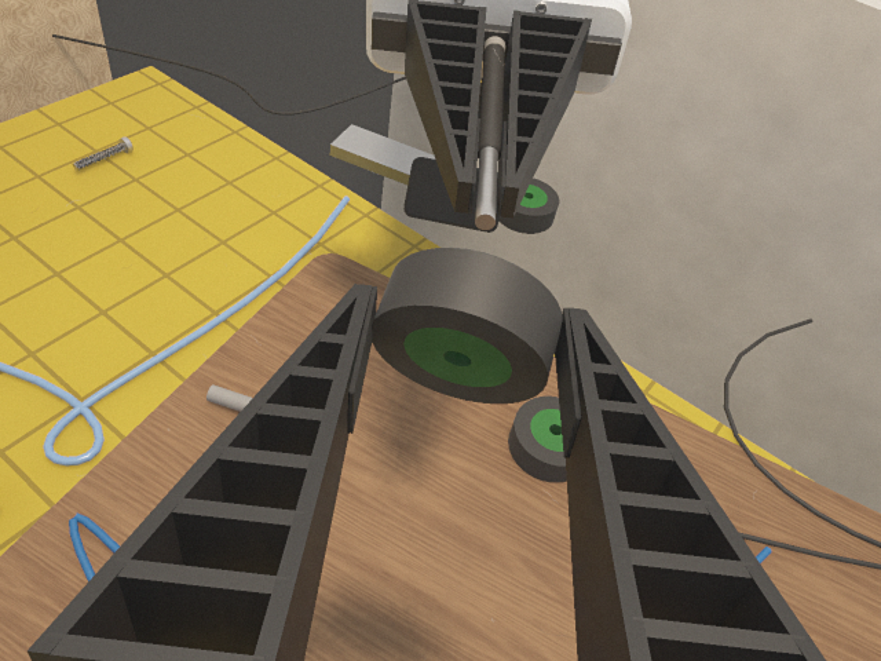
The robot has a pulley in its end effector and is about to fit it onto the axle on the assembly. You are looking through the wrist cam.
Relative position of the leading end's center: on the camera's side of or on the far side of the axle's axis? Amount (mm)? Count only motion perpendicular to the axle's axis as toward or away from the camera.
Camera's side, 16.9 mm

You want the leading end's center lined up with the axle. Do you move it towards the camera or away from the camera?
Away

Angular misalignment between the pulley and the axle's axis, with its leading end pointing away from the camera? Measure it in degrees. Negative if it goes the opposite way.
-12

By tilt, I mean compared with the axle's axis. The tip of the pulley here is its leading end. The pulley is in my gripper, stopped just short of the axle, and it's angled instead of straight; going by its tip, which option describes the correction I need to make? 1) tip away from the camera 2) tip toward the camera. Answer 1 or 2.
1

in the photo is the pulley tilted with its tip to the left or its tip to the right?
right

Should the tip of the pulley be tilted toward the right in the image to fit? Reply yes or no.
no

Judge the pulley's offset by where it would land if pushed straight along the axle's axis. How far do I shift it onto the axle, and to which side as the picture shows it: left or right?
1.5 mm to the right

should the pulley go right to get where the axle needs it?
yes
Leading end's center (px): [475, 301]
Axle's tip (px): [485, 222]
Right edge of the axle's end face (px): [495, 222]
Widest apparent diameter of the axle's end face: 20 px
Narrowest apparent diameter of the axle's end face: 16 px
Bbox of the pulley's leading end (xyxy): [392, 245, 562, 349]
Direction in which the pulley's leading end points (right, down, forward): [0.29, -0.83, 0.48]
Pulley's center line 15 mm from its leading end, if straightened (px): [472, 345]
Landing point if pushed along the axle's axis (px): [483, 178]
